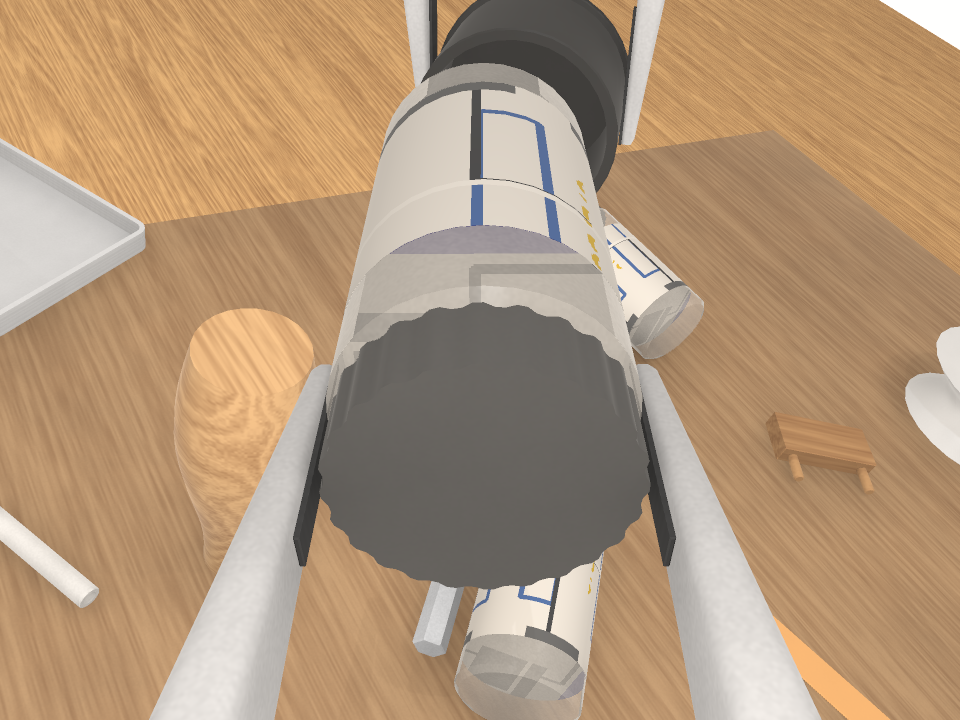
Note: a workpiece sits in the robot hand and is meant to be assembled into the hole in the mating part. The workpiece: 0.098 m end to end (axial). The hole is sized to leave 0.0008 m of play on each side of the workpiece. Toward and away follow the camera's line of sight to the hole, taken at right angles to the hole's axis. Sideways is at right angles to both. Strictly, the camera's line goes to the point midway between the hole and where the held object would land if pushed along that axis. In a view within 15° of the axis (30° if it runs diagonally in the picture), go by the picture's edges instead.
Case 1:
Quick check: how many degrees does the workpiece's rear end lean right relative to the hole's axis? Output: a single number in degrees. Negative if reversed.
+10.4
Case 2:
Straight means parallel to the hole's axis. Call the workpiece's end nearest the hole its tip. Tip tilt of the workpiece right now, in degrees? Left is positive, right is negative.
+10.4°
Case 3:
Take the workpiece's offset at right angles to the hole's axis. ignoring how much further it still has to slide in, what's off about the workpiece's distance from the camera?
it's too close
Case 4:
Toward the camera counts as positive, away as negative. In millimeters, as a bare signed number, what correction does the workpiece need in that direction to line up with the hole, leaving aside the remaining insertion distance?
-2.2
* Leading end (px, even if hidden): x=483, y=160
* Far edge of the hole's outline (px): x=480, y=211
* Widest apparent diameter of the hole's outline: 187 px
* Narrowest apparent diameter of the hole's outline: 175 px
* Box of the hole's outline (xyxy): [422, 40, 606, 219]
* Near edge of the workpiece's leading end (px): x=517, y=75
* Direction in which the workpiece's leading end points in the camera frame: [0.00, -0.63, 0.78]
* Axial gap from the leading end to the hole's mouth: 22.6 mm
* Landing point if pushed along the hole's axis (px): x=501, y=121
